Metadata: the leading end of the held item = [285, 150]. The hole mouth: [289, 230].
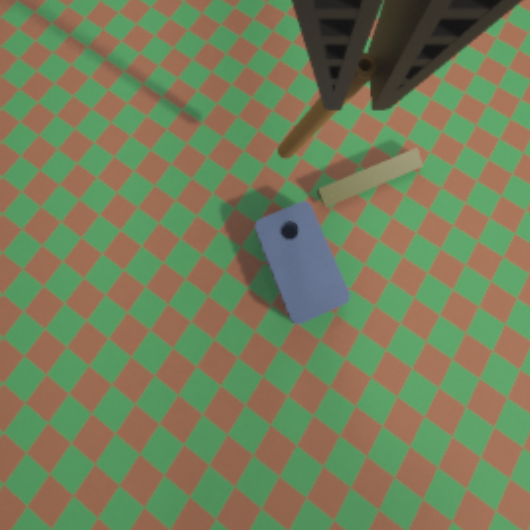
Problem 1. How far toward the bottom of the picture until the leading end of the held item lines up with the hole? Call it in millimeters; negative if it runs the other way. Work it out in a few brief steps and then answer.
Tip at [285, 150], hole at [289, 230]
Gap along the axis ≈ 22.1 mm
Pushed straight in, it lands at [284, 165]
Its miss has a component of 65.0 px toward the top of the picture
Scale that way ≈ 2.39 px/mm
Offset = 65.0 / 2.39 = 27.2 mm
Answer: 27.2
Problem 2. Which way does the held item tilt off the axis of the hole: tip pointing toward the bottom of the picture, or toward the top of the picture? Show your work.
Tip at [285, 150]
50 mm back along its center line: [317, 116]
If it were straight, that would be at [290, 105]
The difference has a component of 10.1 px toward the bottom of the picture
At about 3.01 px/mm, that's 10.1 / 3.01 = 3.4 mm
Its back end leans asin(3.4 / 50) = 4° that way, so its tip points toward the top of the picture
Answer: up
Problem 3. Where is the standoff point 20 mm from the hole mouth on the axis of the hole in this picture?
[291, 221]
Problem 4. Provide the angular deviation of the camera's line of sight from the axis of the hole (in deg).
9
